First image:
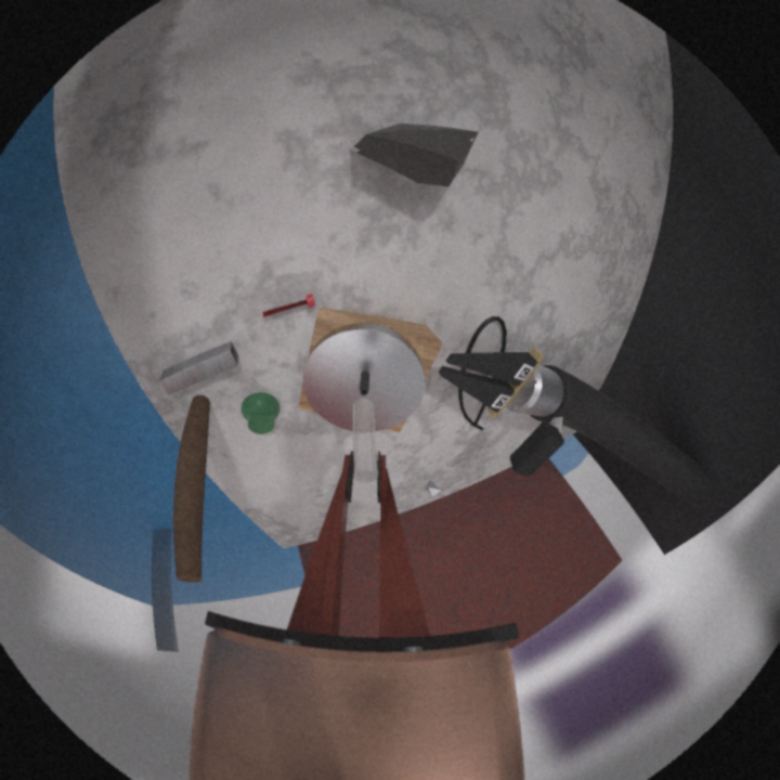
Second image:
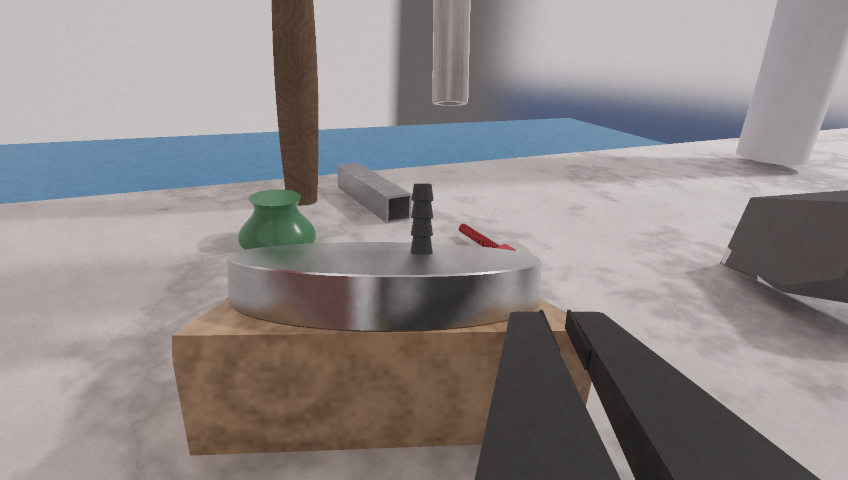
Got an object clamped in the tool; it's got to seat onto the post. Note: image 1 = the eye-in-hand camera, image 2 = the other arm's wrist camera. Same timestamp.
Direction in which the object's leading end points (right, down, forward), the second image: [-0.01, 0.99, 0.14]
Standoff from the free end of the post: 27 mm
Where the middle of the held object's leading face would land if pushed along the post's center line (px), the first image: [364, 381]
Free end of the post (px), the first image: [364, 392]
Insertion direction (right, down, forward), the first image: [-0.03, -0.59, 0.80]
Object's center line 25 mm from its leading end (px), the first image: [364, 435]
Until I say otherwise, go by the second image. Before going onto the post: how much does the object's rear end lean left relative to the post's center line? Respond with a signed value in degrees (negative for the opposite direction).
0
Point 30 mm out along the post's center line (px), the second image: [424, 90]
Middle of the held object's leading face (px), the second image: [450, 103]
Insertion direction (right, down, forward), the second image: [-0.02, 1.00, 0.07]
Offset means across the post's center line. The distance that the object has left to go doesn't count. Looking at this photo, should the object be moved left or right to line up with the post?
It should be moved left.
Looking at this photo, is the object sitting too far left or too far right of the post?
It's sitting too far right.
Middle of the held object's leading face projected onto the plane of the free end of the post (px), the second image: [448, 184]
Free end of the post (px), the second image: [422, 183]
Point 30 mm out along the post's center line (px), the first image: [361, 420]
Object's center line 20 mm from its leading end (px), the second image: [451, 40]
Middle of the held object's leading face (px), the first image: [363, 405]
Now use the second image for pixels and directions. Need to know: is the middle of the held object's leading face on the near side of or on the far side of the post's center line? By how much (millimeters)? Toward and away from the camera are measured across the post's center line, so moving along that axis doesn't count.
Far side, 3 mm
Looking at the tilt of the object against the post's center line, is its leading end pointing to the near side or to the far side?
Far side
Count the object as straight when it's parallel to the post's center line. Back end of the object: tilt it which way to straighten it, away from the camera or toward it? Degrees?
Away from the camera, 4°
